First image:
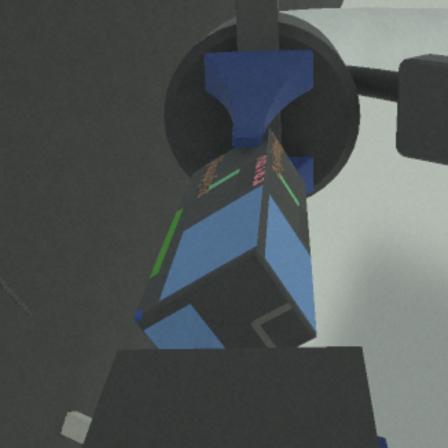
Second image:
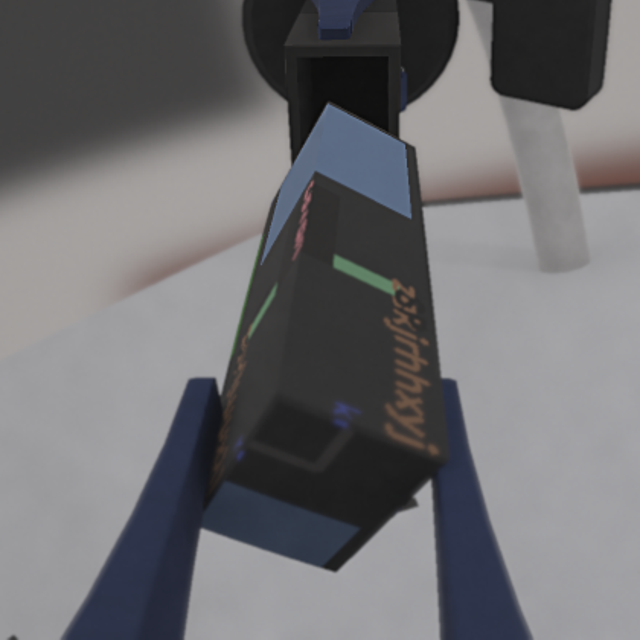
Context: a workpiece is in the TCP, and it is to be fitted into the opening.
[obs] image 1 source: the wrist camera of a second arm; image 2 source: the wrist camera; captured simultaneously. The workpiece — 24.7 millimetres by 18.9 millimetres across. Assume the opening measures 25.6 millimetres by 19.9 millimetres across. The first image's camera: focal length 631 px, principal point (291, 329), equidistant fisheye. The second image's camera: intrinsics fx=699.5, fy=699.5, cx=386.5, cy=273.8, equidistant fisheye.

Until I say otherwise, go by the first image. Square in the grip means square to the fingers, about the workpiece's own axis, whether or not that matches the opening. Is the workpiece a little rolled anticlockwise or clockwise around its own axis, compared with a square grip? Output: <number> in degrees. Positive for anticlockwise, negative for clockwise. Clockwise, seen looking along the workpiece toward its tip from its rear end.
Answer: -30
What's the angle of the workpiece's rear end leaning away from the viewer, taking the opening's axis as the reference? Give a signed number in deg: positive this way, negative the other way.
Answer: 0
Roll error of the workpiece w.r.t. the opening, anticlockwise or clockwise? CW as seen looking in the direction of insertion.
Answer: clockwise
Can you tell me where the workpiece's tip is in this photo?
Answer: (224, 330)
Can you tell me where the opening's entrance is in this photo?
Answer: (244, 422)
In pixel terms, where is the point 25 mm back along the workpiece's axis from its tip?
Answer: (234, 262)
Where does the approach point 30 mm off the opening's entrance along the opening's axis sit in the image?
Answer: (253, 309)
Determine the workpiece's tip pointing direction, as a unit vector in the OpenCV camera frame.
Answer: [0.01, 0.54, -0.84]
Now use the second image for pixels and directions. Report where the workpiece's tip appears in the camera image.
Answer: (341, 174)
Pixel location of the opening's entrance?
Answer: (343, 111)
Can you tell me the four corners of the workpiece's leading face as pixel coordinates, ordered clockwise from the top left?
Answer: (329, 103), (412, 146), (352, 238), (274, 200)
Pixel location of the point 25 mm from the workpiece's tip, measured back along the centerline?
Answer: (334, 240)
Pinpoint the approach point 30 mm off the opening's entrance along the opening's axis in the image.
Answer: (336, 168)
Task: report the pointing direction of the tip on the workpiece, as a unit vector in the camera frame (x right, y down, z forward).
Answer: [-0.01, -0.56, 0.83]
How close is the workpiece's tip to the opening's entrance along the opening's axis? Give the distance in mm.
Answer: 22.8 mm
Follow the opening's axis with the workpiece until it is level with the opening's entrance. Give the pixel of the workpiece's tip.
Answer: (346, 130)
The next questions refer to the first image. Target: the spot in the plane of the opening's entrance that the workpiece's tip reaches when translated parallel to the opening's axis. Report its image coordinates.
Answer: (210, 419)
